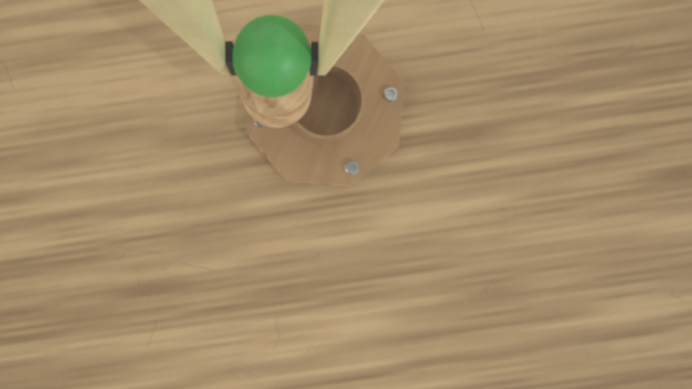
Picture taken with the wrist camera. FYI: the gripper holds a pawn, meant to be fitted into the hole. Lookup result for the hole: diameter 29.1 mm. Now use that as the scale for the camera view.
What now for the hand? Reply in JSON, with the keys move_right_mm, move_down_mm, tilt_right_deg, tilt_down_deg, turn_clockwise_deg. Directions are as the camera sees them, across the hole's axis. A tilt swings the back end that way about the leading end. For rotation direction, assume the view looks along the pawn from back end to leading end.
{"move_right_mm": 20.2, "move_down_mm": 1.0, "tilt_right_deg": 0, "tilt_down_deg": 0, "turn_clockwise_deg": 0}
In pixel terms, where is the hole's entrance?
(326, 100)
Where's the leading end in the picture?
(276, 93)
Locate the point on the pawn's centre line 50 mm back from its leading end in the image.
(271, 52)
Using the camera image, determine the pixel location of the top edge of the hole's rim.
(326, 65)
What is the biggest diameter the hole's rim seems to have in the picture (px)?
71 px
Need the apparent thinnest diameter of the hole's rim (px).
70 px
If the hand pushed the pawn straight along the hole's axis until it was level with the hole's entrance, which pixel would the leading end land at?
(277, 98)
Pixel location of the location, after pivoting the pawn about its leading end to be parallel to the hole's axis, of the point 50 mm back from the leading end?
(271, 52)
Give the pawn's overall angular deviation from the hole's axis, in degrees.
0°
